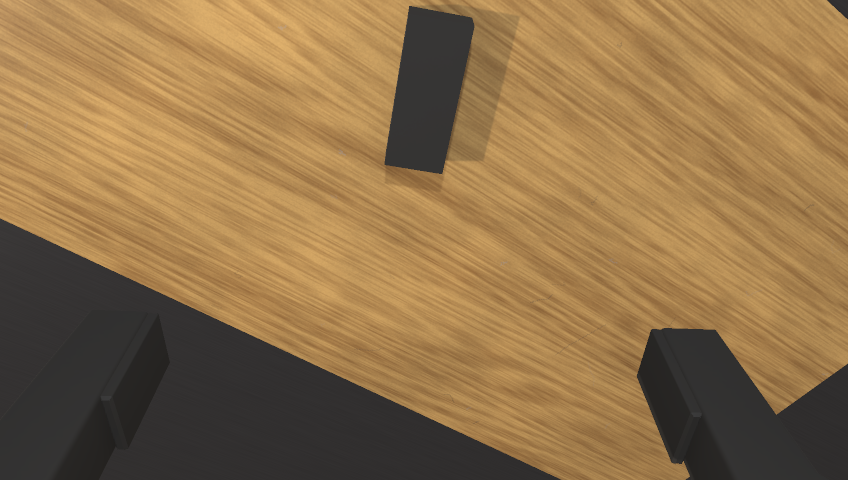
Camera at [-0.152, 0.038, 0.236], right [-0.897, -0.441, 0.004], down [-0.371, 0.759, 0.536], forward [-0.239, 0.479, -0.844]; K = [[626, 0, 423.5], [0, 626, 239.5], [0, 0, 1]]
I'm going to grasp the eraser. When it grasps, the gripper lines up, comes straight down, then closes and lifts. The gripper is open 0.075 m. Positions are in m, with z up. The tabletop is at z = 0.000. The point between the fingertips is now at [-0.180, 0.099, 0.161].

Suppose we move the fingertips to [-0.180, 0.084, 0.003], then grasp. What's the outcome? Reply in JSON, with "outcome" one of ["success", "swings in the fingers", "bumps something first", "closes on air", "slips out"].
{"outcome": "success"}

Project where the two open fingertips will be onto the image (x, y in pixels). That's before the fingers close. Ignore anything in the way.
[328, 13] and [536, 23]

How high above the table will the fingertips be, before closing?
0.003 m

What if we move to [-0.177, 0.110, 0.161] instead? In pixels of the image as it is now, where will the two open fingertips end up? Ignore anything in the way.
[134, 378] and [591, 391]

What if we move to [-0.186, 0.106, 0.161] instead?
[191, 382] and [644, 395]

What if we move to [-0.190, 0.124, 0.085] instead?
[272, 229] and [537, 239]

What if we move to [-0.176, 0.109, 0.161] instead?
[130, 375] and [589, 388]

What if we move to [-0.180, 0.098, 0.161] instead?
[169, 336] and [647, 350]

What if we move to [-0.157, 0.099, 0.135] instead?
[92, 201] and [502, 216]

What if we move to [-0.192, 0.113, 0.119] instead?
[268, 277] and [594, 288]

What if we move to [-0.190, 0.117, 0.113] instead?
[260, 268] and [572, 279]
